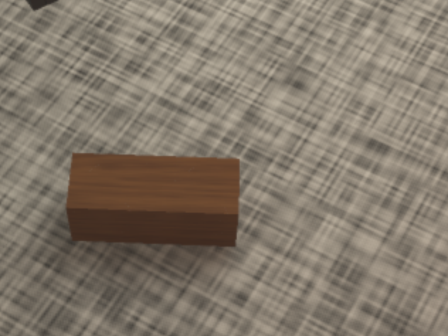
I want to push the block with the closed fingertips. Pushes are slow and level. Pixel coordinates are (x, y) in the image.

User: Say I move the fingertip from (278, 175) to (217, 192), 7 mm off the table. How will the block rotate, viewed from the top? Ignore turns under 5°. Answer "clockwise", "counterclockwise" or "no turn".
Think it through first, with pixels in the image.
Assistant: In the image, it goes mostly left.
The center of mass is at (154, 200). Projected to the push's height, it's at (155, 211).
The push's line passes through the center of mass.
Pushing left, through the center of mass, slides it with almost no turn.
Answer: no turn
